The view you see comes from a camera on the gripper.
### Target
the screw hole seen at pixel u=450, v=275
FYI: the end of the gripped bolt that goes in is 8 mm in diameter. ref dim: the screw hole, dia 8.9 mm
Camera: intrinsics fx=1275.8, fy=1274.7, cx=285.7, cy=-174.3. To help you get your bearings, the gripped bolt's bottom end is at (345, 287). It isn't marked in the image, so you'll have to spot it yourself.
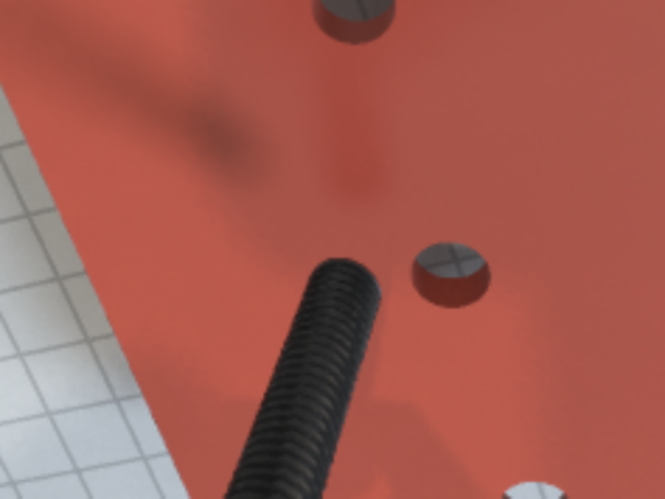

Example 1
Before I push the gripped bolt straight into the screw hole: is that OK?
Not yet. Swing the gripped bolt's rear end 8° right, pivoting on its leading end. Move the gripped bolt 11.2 mm right and 4.9 mm away from the camera. Then slide it straight in.
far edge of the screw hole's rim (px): (448, 308)
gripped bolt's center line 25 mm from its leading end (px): (282, 472)
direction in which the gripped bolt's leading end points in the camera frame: [0.26, -0.31, 0.91]
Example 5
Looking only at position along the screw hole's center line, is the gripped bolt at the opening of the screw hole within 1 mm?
no
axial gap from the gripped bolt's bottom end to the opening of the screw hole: 9.6 mm
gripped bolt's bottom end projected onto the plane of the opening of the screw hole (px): (352, 230)
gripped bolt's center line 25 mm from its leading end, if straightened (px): (323, 479)
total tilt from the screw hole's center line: 8°
